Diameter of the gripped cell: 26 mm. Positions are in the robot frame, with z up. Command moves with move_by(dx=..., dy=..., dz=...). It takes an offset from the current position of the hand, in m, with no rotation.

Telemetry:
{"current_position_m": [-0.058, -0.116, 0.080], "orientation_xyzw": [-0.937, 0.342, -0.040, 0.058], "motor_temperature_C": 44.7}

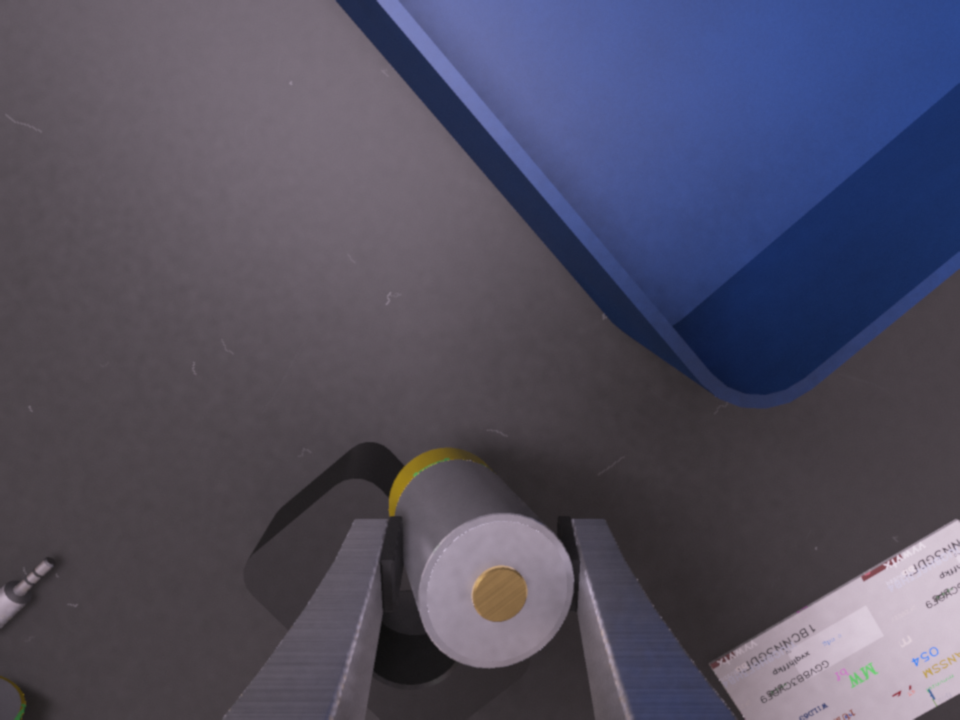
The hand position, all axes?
[-0.058, -0.116, 0.080]

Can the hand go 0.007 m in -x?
move_by(dx=-0.007, dy=0.000, dz=0.000)
